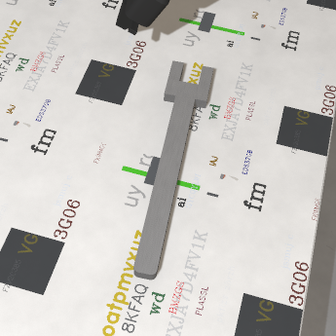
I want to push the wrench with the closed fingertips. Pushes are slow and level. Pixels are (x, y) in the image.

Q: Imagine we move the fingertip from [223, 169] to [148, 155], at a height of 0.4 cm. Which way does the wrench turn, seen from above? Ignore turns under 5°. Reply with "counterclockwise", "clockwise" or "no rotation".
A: clockwise
